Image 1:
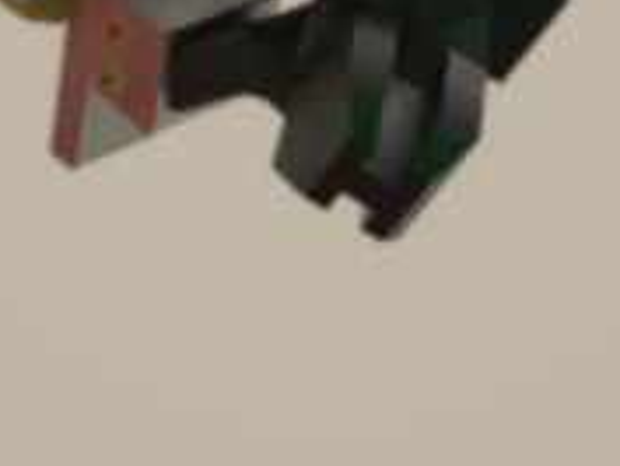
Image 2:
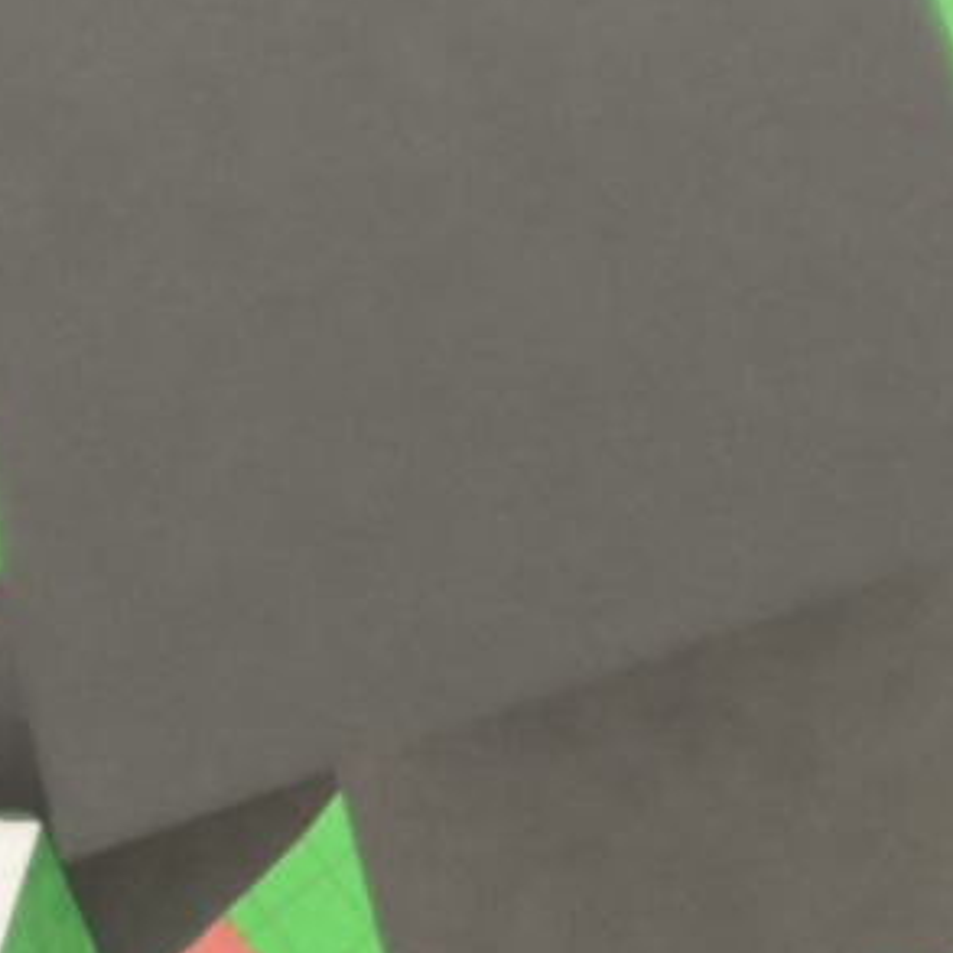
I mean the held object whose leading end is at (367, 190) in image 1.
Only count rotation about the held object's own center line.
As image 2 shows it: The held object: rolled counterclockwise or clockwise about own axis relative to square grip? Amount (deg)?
20° counterclockwise
